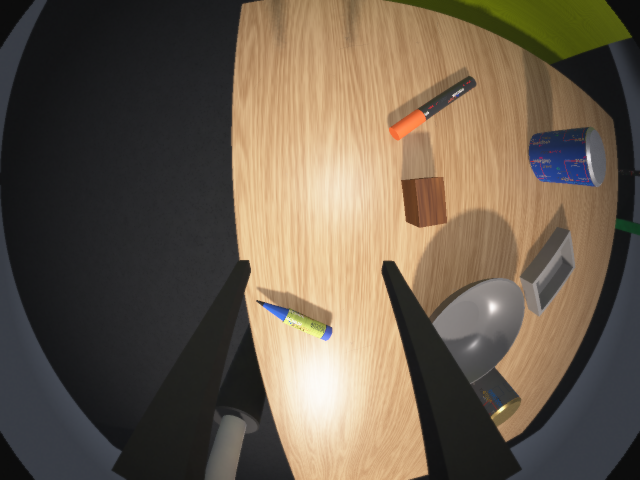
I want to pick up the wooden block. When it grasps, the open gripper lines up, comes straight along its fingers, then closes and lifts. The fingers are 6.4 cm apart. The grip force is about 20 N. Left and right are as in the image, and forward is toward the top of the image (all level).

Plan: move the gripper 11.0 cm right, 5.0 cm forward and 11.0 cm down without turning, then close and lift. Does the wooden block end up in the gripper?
Yes

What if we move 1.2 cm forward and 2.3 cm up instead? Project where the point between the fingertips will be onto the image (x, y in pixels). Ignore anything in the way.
(316, 257)

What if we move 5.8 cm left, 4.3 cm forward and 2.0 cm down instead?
(212, 180)

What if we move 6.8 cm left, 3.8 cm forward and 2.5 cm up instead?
(149, 193)

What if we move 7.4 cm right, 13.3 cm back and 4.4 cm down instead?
(396, 379)
